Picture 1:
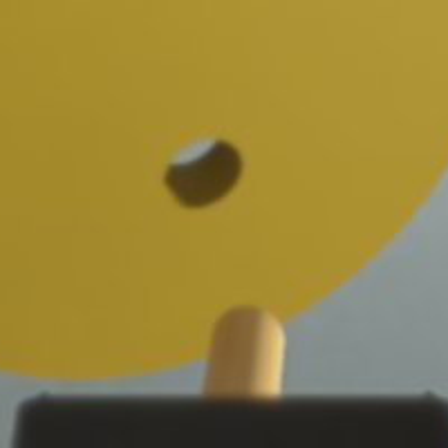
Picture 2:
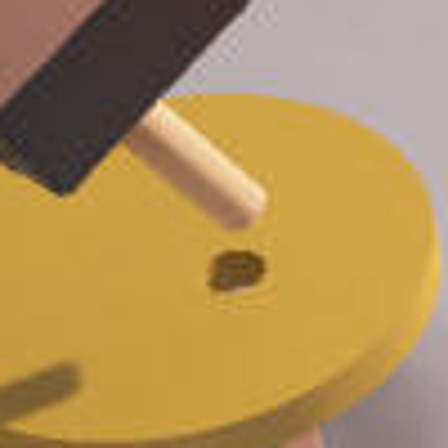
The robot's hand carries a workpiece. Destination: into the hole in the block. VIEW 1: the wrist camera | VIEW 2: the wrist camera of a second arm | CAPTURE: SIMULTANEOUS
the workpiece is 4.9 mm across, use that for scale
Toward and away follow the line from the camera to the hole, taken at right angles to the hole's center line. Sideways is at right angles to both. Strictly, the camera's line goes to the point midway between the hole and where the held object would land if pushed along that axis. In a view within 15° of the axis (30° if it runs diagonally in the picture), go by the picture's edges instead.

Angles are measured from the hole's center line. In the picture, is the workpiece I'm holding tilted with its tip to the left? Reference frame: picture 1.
No

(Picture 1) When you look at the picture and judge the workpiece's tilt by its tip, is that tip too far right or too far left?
The tip is too far right.

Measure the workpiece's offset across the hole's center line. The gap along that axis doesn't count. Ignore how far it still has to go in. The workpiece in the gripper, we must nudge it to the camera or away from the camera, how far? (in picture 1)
To the camera, 5 mm.

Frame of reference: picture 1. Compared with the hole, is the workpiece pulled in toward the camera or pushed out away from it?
Pushed out

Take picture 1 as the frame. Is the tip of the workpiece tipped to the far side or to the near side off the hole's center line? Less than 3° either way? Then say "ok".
Far side

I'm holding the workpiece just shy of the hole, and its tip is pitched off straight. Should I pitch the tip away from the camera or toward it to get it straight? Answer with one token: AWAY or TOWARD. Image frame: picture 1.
TOWARD
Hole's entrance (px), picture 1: [203, 174]
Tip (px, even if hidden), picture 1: [248, 333]
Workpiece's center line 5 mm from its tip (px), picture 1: [242, 380]
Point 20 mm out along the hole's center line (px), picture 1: [301, 396]
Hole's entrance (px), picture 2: [233, 271]
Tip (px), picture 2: [248, 213]
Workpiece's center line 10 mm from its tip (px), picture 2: [171, 148]
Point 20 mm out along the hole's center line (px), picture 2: [182, 103]
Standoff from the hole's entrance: 10 mm
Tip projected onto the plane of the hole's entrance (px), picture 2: [270, 293]
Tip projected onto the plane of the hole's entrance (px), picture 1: [204, 229]
